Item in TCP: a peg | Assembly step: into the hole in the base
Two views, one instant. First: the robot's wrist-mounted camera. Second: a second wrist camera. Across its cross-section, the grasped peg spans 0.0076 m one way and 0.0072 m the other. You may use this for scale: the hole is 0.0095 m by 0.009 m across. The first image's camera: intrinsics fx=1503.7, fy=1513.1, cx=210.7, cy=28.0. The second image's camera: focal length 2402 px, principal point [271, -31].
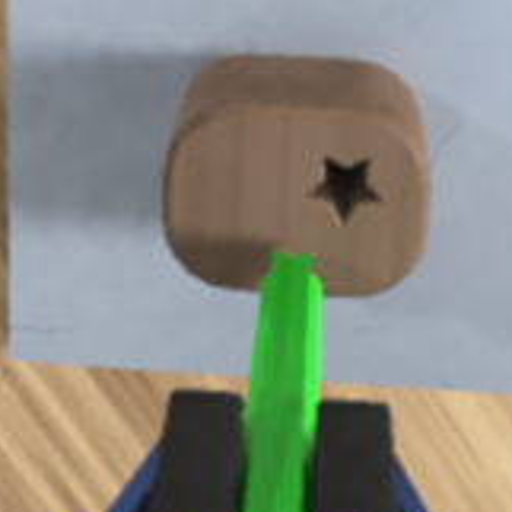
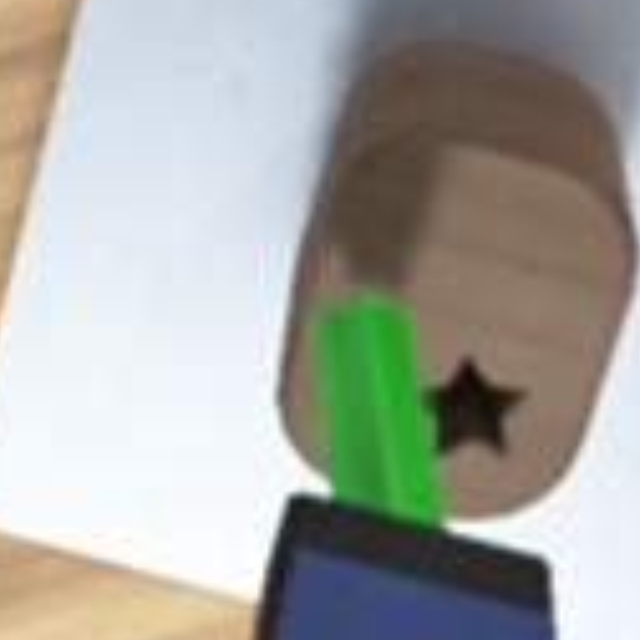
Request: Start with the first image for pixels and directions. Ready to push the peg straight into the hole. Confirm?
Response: Not yet. Tilt the peg's back end 5.9° to the far side, pivoting on its leading end. Move the peg 6.6 mm right and 10.6 mm to the near side. Then push it straight in.
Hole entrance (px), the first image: [344, 187]
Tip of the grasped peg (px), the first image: [291, 273]
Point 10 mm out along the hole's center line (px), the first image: [345, 220]
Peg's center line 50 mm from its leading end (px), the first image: [277, 456]
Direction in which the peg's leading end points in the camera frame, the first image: [0.08, -0.19, 0.98]
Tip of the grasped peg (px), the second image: [359, 325]
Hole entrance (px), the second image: [469, 410]
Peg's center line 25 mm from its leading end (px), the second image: [382, 483]
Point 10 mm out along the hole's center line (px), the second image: [470, 469]
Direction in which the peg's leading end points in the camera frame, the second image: [-0.03, -0.30, 0.95]
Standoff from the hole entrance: 3.0 mm
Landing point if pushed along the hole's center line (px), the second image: [360, 309]
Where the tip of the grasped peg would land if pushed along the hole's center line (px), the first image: [292, 263]
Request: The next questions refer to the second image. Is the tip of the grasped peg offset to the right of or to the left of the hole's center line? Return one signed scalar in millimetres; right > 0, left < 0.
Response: -9.1
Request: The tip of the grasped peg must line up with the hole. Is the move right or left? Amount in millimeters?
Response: Right, 9.1 mm
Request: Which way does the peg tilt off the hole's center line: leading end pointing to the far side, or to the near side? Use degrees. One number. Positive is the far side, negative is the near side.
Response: -0.8
